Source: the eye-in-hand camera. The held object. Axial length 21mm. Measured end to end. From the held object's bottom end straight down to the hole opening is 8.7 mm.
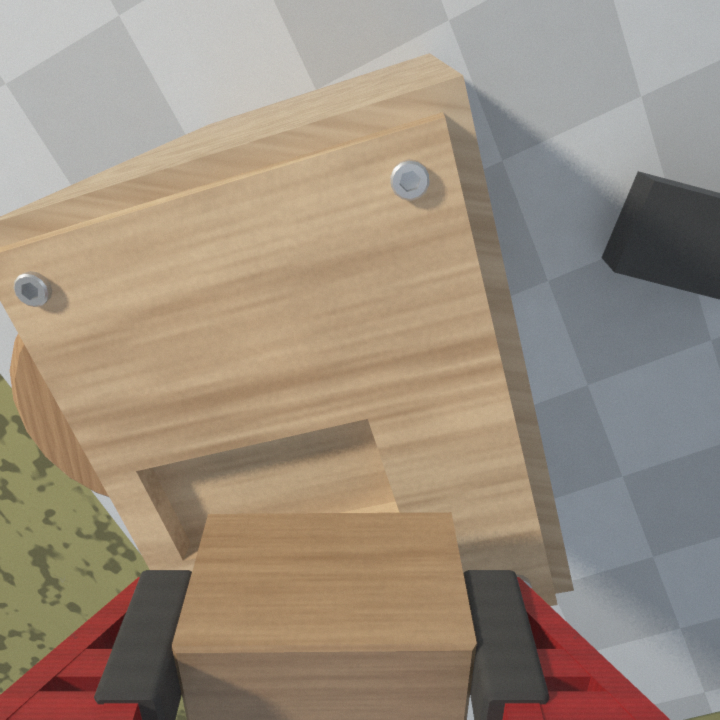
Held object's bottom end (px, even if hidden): (331, 549)
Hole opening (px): (269, 494)
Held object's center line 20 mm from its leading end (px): (326, 681)
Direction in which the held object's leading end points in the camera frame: [-0.01, -0.48, 0.88]
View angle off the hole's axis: 39°
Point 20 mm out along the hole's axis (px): (238, 596)
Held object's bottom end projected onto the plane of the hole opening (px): (337, 509)
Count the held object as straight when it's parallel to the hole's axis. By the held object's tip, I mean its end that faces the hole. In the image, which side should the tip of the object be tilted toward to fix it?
Right
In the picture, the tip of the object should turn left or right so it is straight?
right
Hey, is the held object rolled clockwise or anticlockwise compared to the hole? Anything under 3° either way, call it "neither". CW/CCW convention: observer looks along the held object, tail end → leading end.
Clockwise
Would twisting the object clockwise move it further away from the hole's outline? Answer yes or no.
Yes
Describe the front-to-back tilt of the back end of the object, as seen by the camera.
Leaning away from the camera
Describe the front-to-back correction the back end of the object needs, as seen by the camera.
Leaning toward the camera
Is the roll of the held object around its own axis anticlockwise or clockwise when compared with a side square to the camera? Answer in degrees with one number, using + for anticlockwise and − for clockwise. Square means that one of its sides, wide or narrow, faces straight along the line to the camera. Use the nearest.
3
